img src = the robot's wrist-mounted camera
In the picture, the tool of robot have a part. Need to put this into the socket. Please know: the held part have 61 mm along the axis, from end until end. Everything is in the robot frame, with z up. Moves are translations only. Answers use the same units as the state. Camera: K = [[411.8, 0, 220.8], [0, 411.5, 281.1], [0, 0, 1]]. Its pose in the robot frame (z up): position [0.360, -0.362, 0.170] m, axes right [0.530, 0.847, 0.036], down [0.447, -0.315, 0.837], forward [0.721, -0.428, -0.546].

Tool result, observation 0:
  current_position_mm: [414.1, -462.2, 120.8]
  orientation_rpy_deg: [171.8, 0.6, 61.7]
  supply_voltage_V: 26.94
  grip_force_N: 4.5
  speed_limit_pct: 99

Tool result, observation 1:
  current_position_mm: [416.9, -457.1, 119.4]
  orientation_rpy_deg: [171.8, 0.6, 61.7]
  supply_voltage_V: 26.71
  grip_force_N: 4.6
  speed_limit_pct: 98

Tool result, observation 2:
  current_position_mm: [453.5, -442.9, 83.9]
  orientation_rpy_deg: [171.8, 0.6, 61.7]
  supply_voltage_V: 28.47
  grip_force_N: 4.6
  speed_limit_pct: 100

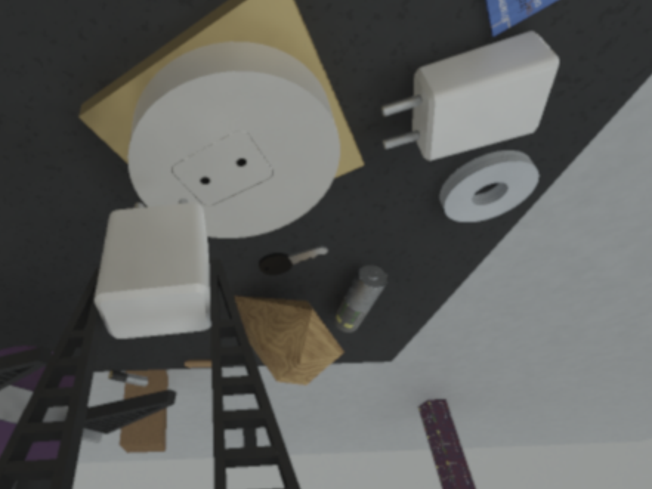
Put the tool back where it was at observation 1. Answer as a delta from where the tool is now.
[-36.6, -14.2, 35.5]
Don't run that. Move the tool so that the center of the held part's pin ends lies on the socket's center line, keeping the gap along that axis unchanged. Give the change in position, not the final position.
[12.0, 24.2, 0.0]
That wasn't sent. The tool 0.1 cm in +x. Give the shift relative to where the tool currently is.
[1.0, 0.0, 0.0]
